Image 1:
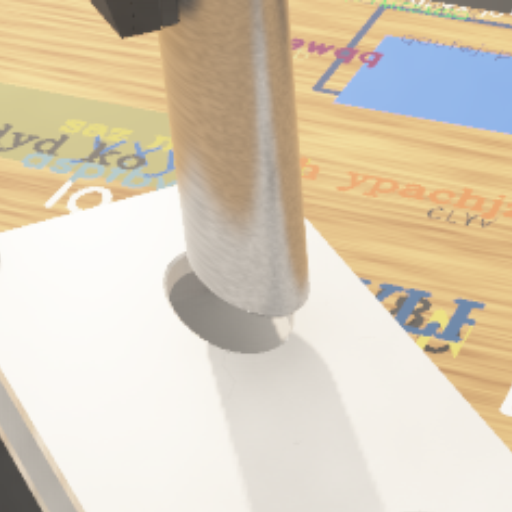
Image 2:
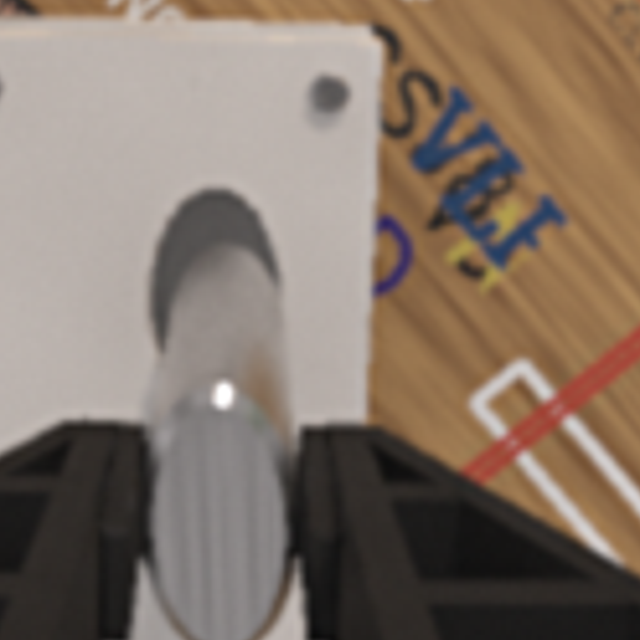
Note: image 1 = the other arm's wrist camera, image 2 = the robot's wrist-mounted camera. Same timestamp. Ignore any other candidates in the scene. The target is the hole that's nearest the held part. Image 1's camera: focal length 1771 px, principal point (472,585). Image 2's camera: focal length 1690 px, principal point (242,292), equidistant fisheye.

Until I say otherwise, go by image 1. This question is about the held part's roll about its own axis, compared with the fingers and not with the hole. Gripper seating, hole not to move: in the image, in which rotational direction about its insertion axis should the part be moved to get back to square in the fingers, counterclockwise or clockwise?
Clockwise
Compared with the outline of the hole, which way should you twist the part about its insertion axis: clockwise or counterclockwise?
Twist it clockwise.
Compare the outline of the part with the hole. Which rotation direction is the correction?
Clockwise
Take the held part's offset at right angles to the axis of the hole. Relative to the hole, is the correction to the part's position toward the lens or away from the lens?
Away from the lens
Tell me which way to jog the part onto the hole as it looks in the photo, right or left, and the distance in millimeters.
Left, 2.9 millimeters
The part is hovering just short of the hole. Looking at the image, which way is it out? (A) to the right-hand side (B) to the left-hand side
A
